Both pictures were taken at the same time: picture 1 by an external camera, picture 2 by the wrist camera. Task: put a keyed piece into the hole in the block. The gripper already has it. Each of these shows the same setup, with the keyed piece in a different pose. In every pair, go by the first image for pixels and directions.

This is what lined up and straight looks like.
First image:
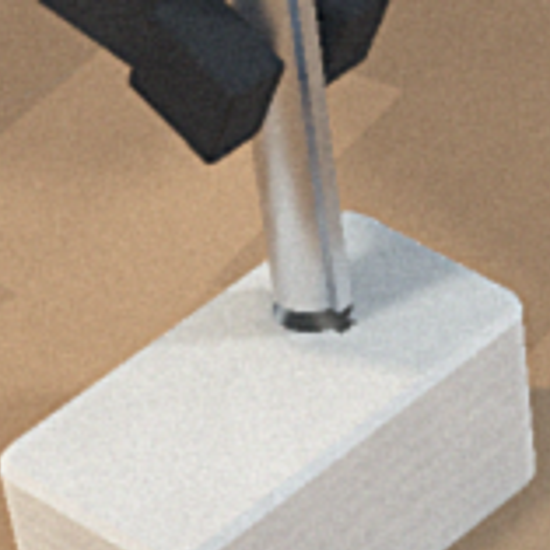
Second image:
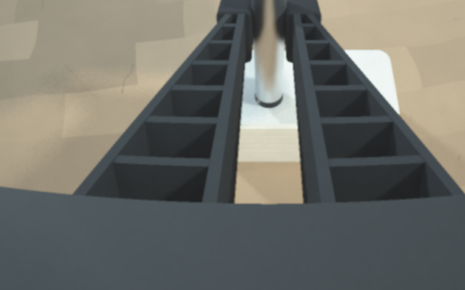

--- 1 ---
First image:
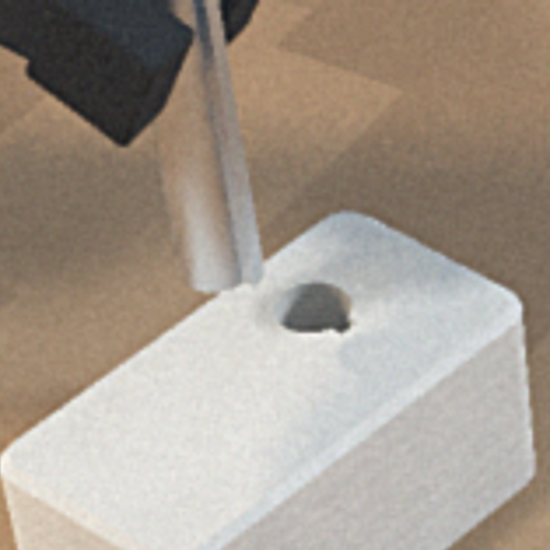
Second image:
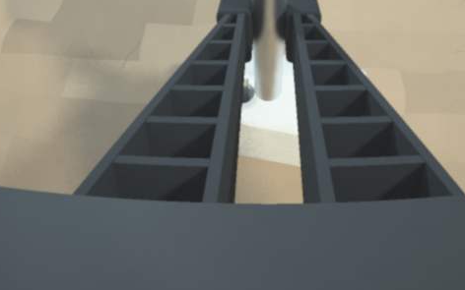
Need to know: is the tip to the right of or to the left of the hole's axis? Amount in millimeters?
left, 11.1 mm
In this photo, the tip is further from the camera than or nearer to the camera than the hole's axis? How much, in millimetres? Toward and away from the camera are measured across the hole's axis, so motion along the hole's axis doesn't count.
nearer, 4.3 mm
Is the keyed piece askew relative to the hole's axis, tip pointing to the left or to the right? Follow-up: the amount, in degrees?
right, 1°
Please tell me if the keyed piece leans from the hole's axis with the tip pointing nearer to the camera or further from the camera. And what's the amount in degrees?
0°
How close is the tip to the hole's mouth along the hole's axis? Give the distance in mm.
11.0 mm
